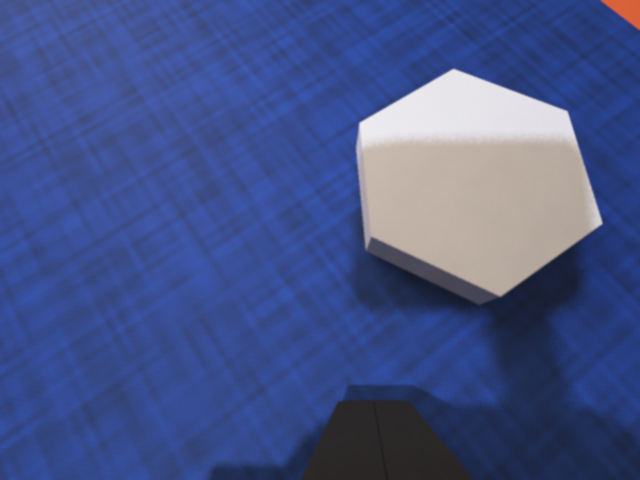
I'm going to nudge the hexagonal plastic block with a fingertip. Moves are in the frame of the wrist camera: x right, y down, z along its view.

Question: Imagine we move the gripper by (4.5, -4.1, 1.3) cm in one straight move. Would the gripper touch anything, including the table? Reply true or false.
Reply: true

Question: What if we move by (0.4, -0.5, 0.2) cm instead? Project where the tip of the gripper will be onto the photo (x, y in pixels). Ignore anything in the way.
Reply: (391, 377)

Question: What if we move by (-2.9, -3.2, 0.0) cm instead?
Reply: (242, 260)
